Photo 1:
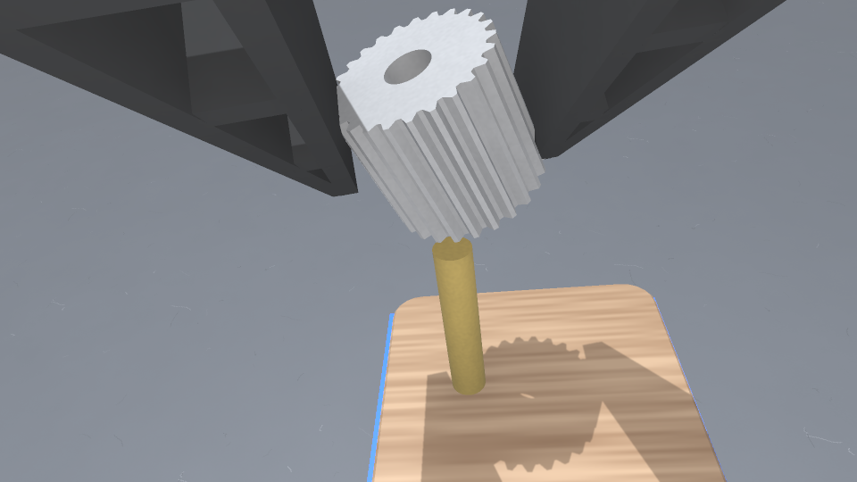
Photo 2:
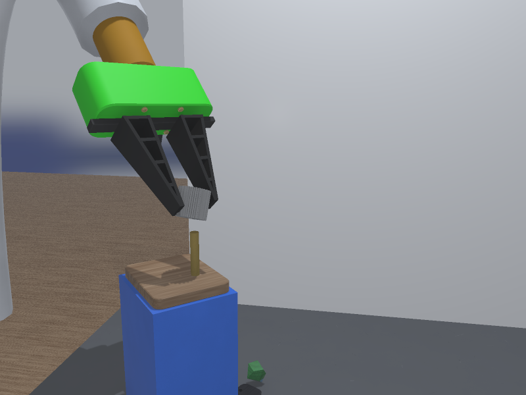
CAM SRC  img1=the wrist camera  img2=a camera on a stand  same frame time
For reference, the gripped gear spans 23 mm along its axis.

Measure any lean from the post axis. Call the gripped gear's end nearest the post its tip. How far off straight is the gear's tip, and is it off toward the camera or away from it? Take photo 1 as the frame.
11°, away from the camera
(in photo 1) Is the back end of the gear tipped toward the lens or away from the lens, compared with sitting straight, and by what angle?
Toward the lens, 11°
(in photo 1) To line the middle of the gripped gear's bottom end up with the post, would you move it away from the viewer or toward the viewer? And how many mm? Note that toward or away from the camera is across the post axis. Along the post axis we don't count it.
toward, 1.3 mm
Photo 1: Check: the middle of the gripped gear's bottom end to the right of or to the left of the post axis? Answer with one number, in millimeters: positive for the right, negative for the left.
4.2
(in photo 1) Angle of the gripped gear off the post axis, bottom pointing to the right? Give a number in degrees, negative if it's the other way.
18
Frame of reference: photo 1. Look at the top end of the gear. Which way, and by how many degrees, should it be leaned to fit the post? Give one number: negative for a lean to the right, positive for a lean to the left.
-18°
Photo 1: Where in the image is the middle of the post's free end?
(452, 248)
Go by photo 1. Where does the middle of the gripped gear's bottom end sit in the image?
(469, 180)
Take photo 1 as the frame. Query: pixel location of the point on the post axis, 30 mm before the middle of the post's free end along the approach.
(431, 87)
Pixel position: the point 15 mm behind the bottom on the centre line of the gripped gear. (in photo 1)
(432, 112)
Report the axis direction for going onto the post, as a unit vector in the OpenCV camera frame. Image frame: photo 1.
[0.12, 0.80, 0.59]
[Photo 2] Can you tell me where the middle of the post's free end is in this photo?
(194, 232)
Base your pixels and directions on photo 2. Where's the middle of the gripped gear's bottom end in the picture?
(189, 218)
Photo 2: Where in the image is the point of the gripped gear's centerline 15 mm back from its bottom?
(193, 199)
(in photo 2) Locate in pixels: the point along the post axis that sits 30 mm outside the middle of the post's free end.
(193, 195)
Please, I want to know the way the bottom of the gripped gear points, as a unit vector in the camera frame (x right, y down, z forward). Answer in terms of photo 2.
[-0.15, 0.98, -0.12]
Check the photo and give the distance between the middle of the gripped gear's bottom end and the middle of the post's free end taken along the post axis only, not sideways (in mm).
12.6 mm
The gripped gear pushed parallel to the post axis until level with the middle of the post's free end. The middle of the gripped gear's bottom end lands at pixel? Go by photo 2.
(190, 233)
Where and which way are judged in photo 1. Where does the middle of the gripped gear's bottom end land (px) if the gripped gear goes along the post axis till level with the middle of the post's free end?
(475, 241)
